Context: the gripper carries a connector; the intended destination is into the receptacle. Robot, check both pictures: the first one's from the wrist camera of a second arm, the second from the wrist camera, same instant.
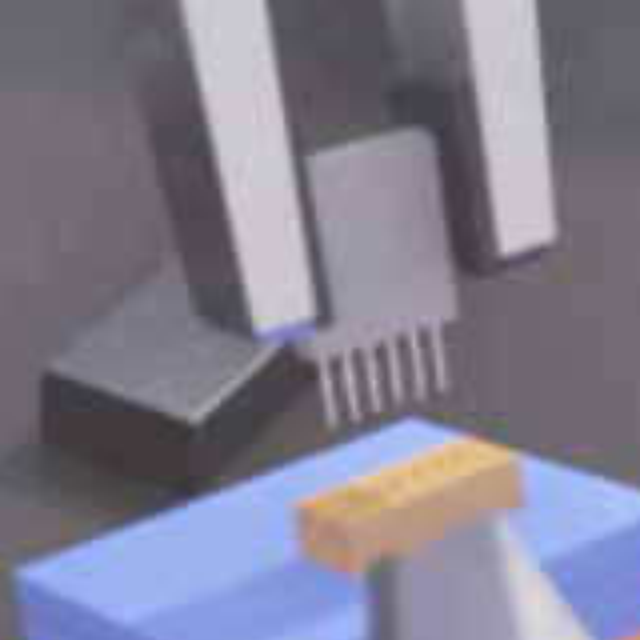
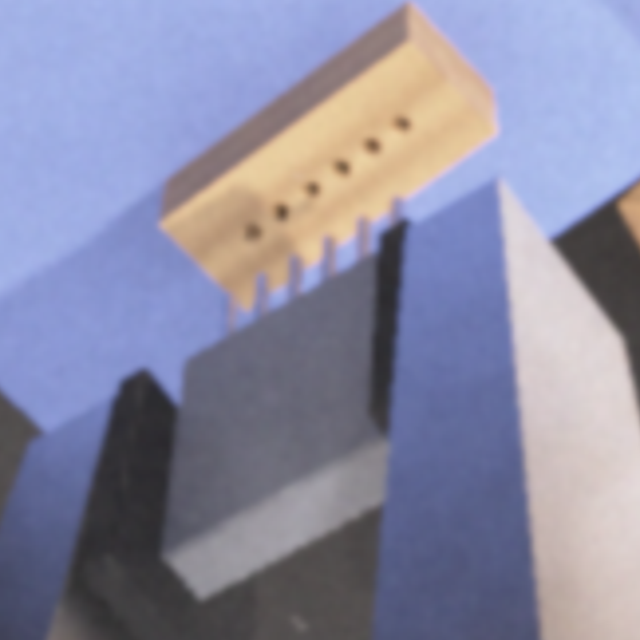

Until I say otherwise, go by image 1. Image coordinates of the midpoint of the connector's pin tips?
[387, 406]

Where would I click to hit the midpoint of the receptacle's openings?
[405, 478]

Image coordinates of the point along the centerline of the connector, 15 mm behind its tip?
[366, 260]

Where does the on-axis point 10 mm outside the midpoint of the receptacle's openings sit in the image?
[391, 382]

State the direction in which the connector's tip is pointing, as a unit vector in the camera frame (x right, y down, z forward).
[0.17, 0.95, 0.24]

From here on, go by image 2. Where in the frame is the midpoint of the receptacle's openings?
[325, 180]

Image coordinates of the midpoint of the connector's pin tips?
[312, 251]

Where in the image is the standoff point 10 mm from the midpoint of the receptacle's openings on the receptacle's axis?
[323, 264]

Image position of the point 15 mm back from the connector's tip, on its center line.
[307, 392]

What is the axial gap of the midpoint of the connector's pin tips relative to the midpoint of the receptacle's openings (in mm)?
7.8

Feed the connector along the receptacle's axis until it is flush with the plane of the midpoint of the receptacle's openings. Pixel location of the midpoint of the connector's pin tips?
[315, 186]

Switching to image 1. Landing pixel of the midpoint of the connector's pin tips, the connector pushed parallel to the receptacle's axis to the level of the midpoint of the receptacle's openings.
[398, 480]

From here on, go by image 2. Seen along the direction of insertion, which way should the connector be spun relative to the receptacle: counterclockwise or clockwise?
It should be spun counterclockwise.

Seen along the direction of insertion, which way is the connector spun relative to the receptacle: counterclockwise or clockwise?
It's spun clockwise.

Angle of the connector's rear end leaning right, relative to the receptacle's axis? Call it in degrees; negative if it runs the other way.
0

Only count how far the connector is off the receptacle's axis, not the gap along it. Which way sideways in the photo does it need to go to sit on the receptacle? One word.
right

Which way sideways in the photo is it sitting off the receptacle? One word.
left
